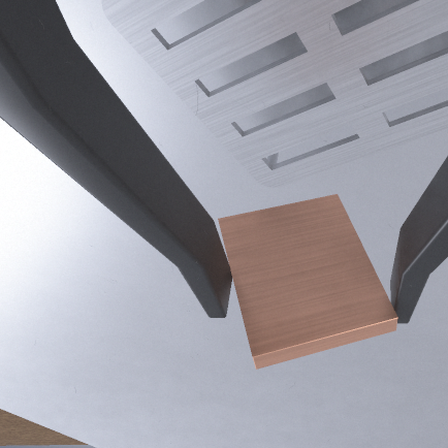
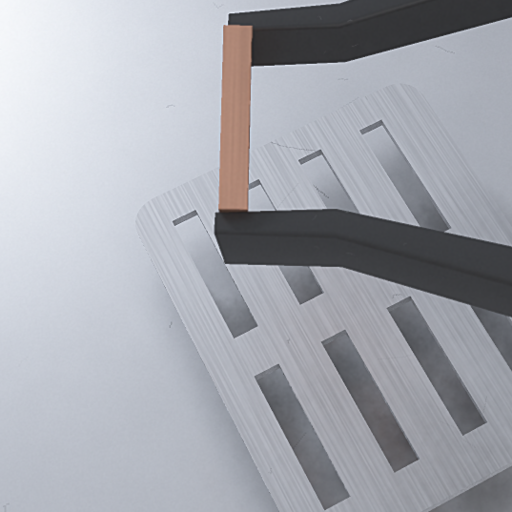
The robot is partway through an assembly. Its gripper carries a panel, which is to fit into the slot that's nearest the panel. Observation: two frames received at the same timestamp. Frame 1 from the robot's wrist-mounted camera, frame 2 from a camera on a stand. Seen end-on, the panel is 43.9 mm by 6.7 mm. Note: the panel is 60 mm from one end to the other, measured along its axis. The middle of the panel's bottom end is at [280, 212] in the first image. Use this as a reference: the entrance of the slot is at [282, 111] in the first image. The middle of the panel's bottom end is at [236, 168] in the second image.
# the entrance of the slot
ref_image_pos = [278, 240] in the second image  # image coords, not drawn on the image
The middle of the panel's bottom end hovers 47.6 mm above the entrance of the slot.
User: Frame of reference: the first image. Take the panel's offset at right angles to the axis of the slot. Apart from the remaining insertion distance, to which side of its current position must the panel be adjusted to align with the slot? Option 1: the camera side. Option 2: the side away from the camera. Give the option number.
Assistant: 1
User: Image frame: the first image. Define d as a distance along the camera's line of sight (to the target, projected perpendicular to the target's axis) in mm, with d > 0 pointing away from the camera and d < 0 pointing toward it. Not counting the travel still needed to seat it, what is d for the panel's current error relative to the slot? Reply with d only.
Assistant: 5
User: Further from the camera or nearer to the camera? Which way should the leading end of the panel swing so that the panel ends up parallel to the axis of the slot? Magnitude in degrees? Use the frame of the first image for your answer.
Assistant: Nearer, 13.1 degrees
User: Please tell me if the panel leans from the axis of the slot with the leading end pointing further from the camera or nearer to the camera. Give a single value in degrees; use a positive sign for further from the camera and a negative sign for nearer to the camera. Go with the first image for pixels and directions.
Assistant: 13.1
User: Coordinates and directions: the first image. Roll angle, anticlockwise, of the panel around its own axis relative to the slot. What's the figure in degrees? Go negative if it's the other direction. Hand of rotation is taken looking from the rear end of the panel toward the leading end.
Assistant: -28.0
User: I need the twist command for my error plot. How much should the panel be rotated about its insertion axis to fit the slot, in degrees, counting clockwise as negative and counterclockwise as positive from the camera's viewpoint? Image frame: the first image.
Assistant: 28.0°
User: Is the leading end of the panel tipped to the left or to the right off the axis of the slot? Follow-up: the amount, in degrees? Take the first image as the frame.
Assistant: Left, 17.2 degrees
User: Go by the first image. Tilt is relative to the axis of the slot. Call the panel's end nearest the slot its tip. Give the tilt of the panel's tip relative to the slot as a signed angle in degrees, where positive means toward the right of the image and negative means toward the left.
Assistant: -17.2°
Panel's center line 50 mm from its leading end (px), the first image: [318, 316]
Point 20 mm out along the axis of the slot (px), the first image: [277, 147]
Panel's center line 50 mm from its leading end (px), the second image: [235, 126]
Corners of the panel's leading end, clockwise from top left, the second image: [226, 89], [250, 90], [247, 248], [222, 247]
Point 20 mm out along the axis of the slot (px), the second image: [269, 207]
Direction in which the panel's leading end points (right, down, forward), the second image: [-0.11, 0.20, 0.97]
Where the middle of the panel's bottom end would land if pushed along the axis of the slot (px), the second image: [261, 249]
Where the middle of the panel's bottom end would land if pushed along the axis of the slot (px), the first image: [290, 122]
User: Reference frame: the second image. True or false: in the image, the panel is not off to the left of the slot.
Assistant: False
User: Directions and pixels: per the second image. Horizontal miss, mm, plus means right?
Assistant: -6 mm
